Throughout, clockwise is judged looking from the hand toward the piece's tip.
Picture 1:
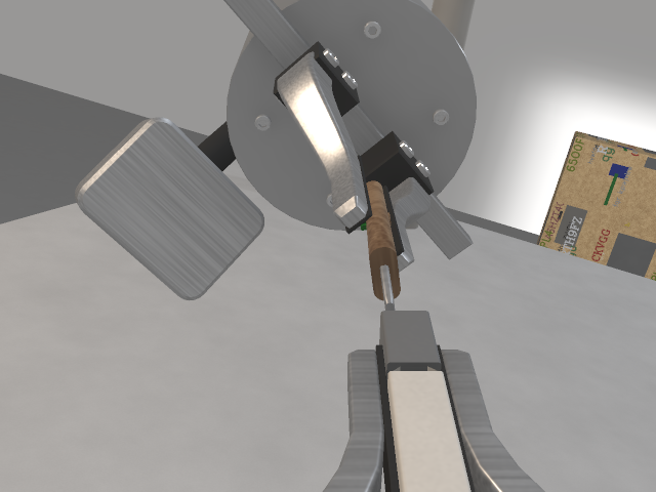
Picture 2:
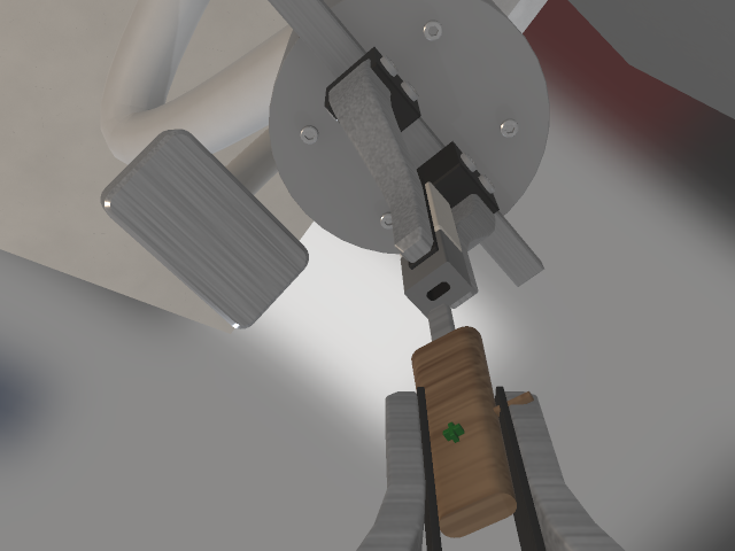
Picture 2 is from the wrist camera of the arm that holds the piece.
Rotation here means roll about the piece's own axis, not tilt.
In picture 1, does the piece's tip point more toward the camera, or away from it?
toward
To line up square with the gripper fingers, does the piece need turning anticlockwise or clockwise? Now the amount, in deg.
clockwise, 32°
